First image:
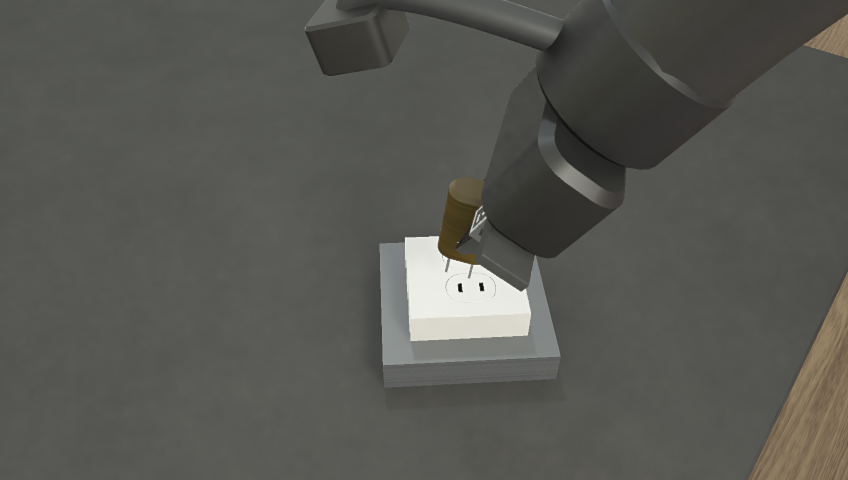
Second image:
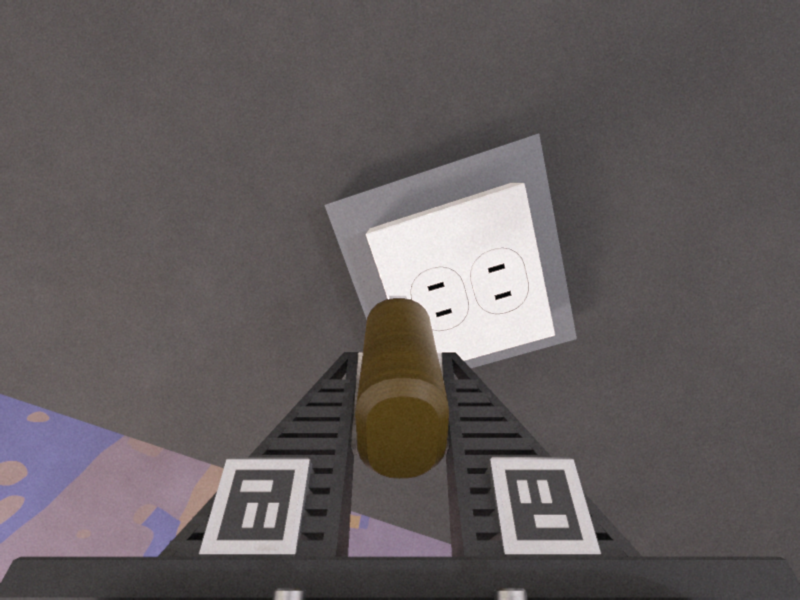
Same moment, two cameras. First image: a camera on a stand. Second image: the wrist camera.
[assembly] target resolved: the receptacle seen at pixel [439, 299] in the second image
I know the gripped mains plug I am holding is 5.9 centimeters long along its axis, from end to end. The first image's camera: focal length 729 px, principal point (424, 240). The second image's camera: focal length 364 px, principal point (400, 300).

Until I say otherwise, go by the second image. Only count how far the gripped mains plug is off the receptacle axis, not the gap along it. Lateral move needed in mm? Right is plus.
17.3 mm
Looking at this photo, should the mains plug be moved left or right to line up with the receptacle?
It should be moved right.
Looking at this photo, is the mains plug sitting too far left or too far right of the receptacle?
It's sitting too far left.
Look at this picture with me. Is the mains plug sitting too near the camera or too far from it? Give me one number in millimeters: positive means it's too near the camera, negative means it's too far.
+7.8 mm
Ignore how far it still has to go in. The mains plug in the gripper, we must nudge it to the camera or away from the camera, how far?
Away from the camera, 7.8 mm.
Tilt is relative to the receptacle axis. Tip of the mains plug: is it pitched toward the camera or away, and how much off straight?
Toward, 7.3°
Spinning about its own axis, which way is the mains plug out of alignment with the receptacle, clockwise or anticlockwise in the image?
It's out clockwise.
